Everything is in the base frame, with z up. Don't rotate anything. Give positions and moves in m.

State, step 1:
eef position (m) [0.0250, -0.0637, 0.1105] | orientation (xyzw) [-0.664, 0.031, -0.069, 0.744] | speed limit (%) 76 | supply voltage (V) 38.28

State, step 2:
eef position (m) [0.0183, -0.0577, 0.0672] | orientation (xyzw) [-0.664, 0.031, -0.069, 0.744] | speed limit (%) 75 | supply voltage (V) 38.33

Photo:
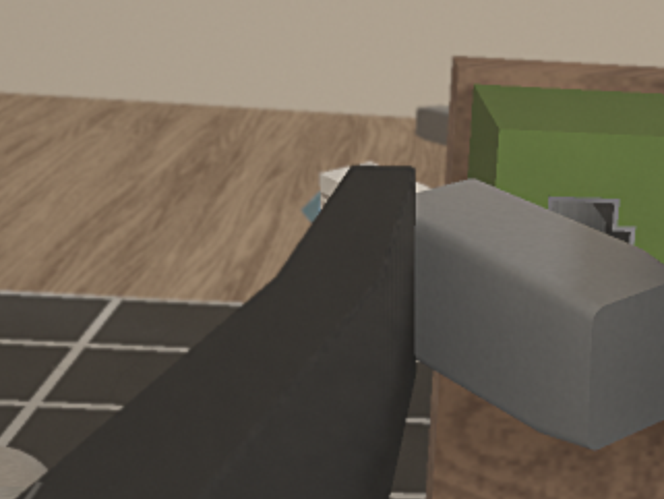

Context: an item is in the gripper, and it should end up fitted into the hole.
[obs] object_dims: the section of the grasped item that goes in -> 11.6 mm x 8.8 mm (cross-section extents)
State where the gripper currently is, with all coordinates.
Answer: [0.0183, -0.0577, 0.0672]

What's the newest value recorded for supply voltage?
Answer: 38.33 V

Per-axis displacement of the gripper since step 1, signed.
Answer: [-0.0067, 0.0060, -0.0433]

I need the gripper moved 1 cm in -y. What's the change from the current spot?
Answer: [0.0000, -0.0100, 0.0000]
